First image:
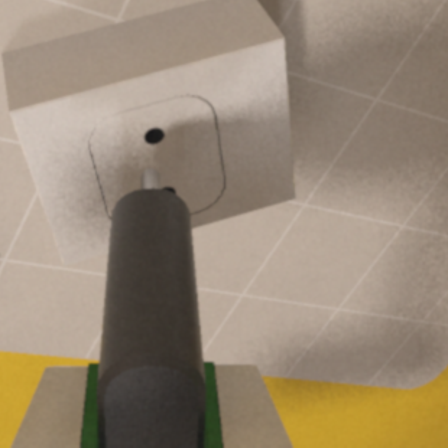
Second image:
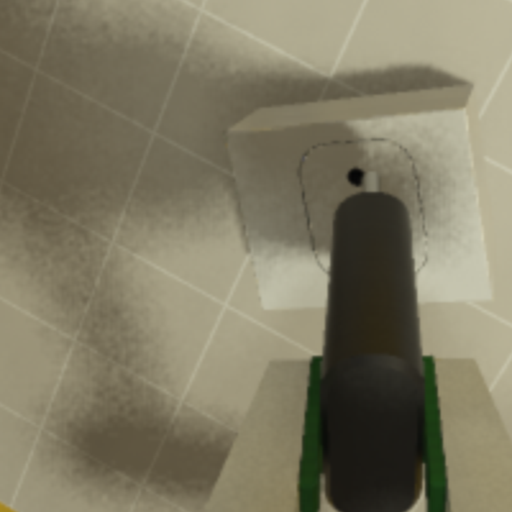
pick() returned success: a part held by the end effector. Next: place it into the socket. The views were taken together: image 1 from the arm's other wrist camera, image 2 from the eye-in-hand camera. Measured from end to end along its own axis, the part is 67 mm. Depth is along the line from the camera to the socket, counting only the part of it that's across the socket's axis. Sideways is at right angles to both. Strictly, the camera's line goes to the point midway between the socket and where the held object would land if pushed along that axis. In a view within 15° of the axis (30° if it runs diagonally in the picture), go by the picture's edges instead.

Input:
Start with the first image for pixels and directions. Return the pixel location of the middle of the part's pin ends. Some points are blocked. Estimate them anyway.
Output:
[150, 211]
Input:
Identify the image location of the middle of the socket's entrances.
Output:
[160, 166]
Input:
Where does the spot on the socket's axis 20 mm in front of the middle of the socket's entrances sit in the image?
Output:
[181, 223]
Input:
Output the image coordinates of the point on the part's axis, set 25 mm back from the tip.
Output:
[151, 279]
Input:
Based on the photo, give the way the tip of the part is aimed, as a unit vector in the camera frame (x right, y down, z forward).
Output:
[-0.02, -0.42, 0.91]
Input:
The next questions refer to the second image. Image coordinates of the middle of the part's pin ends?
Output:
[372, 212]
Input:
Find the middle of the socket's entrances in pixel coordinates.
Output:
[362, 212]
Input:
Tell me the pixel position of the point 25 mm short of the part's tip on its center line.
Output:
[372, 279]
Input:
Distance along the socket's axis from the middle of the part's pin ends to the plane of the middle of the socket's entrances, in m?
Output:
0.0101 m
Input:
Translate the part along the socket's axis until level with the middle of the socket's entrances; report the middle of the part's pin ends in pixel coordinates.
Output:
[380, 197]
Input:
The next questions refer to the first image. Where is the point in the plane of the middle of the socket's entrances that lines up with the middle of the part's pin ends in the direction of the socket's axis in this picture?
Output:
[141, 183]
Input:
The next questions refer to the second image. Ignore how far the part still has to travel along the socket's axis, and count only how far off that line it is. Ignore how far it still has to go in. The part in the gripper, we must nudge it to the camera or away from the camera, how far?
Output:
Away from the camera, 6.2 mm.
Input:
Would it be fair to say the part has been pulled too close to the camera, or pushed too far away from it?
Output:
pulled
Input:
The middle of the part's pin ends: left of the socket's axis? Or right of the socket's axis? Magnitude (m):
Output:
0.0020 m right
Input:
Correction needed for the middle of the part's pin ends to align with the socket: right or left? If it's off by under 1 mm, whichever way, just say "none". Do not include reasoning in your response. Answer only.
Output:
left
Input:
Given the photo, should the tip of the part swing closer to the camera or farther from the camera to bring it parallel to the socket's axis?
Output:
farther
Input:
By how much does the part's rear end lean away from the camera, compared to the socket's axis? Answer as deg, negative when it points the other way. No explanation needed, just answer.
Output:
3
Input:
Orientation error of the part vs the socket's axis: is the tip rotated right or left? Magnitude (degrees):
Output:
16 degrees left
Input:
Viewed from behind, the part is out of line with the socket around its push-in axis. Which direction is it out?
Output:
Clockwise
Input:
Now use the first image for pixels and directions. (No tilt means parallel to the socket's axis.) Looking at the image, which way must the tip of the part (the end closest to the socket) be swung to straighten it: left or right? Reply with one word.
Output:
left
